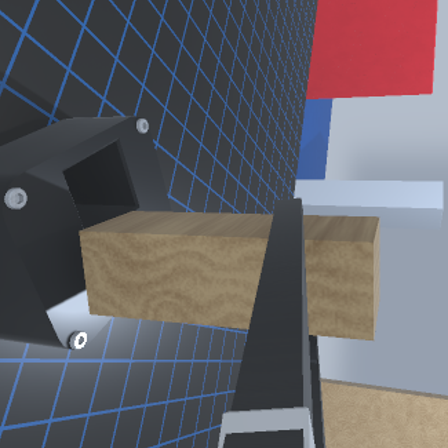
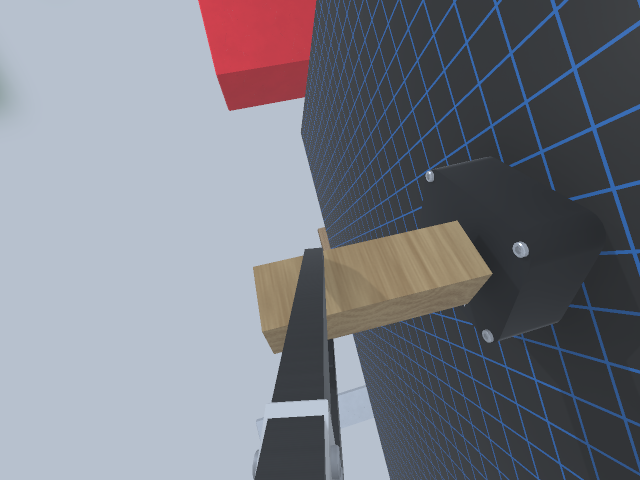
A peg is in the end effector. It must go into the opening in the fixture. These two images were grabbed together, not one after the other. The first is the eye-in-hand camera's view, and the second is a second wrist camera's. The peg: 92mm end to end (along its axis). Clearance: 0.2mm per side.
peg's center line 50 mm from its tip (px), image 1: [245, 266]
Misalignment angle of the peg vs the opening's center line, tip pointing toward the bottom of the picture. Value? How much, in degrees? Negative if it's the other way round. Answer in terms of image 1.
0.6
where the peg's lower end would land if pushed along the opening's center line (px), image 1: [93, 257]
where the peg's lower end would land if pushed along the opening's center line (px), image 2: [478, 258]
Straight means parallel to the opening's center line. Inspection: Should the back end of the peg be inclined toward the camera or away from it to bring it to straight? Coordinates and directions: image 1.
The back end should be inclined 1.6° toward the camera.
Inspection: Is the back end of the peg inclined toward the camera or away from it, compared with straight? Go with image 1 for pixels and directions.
The back end is inclined 1.6° away from the camera.
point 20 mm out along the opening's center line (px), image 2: [418, 276]
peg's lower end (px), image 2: [462, 263]
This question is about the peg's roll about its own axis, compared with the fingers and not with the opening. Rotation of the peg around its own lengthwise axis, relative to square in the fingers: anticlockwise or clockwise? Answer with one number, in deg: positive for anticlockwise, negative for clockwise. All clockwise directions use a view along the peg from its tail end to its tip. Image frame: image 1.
-22.5
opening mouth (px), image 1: [105, 190]
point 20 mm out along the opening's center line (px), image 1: [152, 191]
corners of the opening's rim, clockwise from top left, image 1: [64, 171], [118, 140], [137, 206], [92, 244]
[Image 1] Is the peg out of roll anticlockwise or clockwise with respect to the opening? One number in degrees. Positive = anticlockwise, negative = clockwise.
-16.3
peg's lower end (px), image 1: [112, 259]
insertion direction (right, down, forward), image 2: [0.96, -0.24, 0.13]
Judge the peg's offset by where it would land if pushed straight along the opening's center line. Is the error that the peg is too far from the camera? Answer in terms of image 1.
No
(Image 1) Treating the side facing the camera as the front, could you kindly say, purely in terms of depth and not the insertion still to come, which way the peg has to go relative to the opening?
Toward the back
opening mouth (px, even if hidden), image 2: [452, 266]
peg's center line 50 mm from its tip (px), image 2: [358, 288]
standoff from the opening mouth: 0.0081 m
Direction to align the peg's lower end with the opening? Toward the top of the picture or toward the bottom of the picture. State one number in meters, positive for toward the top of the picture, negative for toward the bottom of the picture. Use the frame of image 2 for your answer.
-0.0004
